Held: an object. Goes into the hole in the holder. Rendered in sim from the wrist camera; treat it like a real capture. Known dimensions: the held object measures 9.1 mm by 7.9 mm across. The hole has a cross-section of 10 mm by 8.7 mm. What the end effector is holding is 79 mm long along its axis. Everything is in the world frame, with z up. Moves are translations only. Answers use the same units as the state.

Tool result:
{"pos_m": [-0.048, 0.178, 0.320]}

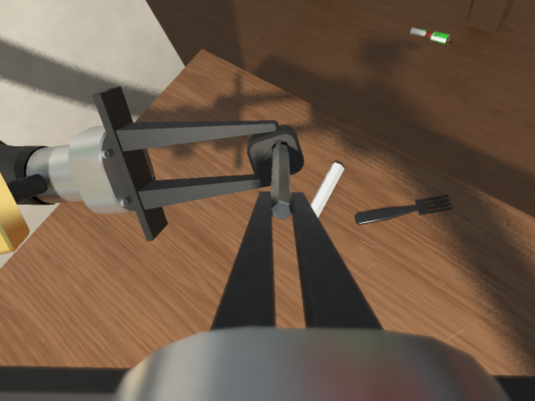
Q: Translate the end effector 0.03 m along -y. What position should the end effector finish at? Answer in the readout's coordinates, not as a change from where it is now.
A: [-0.048, 0.148, 0.320]
